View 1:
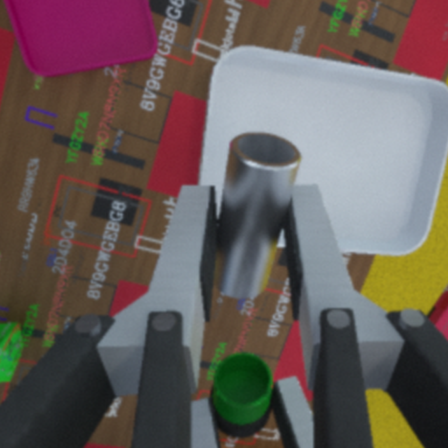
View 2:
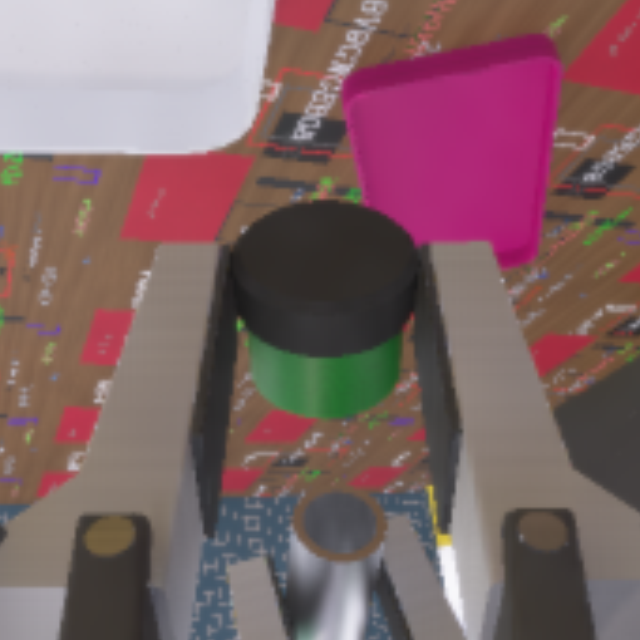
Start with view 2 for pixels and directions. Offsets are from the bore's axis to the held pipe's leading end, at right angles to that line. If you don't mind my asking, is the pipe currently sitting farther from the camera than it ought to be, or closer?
farther

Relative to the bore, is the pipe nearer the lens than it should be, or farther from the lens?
Farther

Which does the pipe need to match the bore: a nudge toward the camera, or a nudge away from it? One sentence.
It needs a nudge toward the camera.

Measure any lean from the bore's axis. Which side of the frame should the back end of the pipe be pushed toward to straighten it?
Right

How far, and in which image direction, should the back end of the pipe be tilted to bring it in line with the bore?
5.1° to the right

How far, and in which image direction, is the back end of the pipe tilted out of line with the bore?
5.1° to the left

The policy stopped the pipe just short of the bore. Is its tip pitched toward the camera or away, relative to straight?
Its tip is pitched away from the camera.

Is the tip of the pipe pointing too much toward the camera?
No

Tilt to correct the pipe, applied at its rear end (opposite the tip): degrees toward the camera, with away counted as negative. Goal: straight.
-1.9°

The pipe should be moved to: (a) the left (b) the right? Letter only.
a
